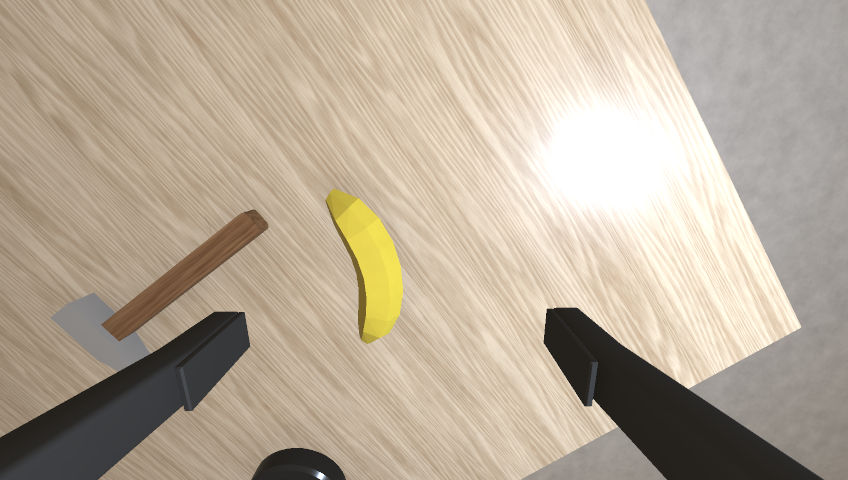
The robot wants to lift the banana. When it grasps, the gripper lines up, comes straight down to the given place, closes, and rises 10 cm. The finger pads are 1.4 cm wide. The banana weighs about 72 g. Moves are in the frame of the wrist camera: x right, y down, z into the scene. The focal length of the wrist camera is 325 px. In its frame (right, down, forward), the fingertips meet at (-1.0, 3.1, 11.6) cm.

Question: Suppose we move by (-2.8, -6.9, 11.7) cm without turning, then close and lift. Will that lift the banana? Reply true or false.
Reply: false

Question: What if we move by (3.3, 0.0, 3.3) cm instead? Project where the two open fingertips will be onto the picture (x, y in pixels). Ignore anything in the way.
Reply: (359, 309) and (590, 306)

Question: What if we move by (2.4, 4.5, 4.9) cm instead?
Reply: (346, 391) and (555, 389)

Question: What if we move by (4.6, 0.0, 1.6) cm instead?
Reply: (382, 317) and (642, 314)
